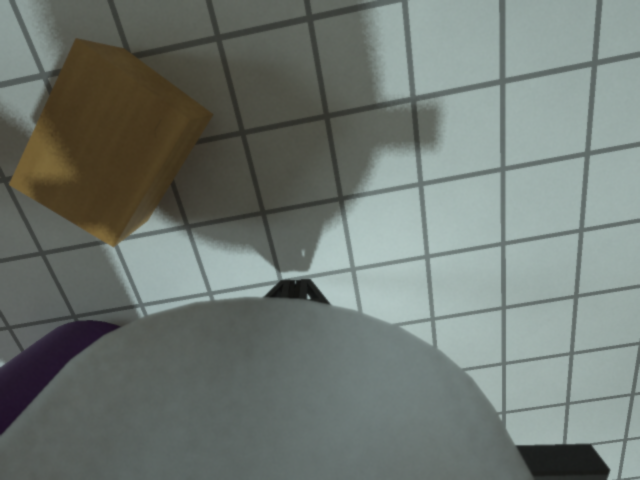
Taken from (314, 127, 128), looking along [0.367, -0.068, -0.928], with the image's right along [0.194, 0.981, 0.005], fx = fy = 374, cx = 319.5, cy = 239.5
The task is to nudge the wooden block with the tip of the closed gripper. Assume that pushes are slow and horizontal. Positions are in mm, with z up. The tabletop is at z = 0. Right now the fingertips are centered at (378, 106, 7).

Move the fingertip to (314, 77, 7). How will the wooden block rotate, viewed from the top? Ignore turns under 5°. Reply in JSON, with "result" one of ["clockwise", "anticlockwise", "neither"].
{"result": "anticlockwise"}

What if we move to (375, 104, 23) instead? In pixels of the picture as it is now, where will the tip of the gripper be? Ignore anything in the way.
(286, 302)

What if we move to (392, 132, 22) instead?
(378, 331)
